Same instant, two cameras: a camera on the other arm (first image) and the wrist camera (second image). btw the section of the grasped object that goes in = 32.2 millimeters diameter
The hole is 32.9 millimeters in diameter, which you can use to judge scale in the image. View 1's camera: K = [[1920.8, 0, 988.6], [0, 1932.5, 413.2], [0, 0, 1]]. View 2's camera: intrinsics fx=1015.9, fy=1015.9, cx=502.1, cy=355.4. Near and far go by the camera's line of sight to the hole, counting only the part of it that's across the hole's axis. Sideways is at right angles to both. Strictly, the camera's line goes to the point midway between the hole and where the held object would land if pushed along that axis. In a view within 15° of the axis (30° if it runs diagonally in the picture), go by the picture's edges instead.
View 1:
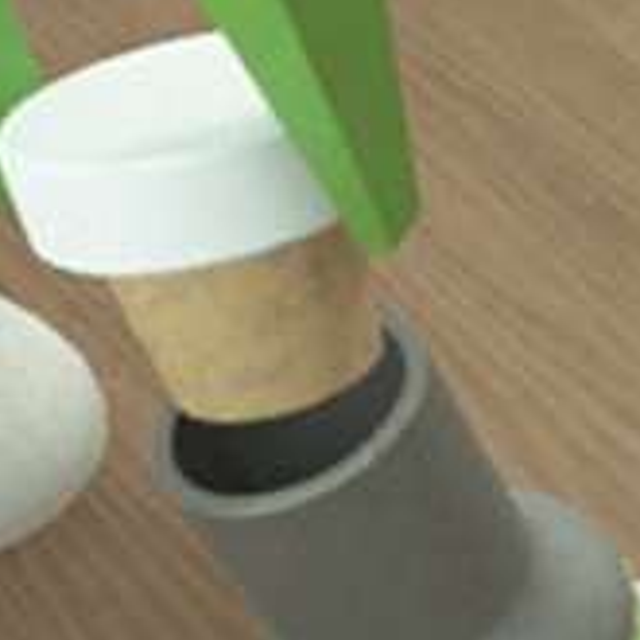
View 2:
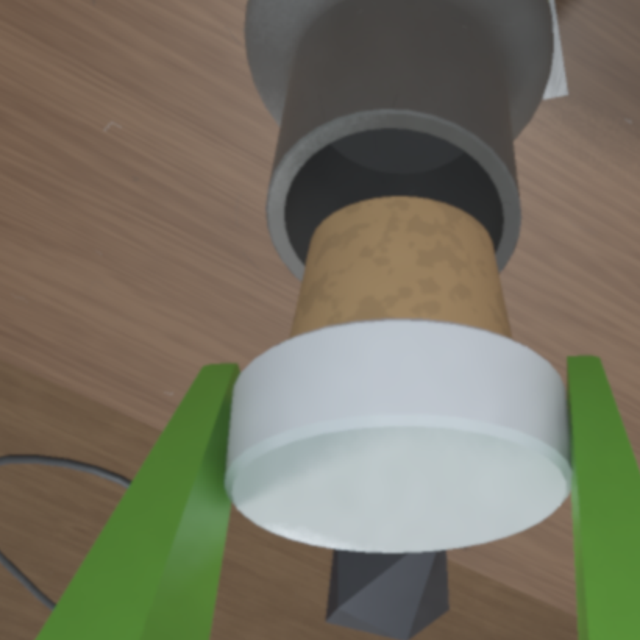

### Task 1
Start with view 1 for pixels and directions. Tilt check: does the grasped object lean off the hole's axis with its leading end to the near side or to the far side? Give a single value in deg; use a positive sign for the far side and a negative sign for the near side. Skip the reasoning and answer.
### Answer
-10
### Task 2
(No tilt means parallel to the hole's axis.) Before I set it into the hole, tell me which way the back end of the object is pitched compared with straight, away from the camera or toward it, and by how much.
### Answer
Away from the camera by 10°
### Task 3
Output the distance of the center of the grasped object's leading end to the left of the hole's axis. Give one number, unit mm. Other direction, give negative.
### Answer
-1.5
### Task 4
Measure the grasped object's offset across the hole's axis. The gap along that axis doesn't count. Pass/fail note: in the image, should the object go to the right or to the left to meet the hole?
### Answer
To the left
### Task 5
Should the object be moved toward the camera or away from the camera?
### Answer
toward the camera
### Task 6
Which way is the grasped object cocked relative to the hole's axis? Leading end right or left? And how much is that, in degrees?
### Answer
left, 13°
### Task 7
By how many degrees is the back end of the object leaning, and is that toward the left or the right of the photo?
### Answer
13°, toward the right.
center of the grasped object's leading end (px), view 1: [279, 366]
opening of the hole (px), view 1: [288, 402]
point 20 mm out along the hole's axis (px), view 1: [217, 294]
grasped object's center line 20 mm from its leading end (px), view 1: [233, 230]
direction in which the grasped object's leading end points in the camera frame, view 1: [0.10, 0.85, 0.51]
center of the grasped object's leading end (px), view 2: [402, 254]
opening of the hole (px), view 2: [395, 223]
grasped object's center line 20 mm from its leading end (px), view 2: [402, 371]
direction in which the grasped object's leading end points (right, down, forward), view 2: [-0.05, -0.87, 0.49]
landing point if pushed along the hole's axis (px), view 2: [402, 238]
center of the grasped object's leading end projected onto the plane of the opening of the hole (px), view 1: [292, 387]
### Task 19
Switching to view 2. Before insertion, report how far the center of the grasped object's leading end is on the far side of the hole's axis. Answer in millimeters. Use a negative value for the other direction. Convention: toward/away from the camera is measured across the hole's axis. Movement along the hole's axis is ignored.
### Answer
2.6
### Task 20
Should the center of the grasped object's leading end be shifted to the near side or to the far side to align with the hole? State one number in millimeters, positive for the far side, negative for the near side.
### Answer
-2.6
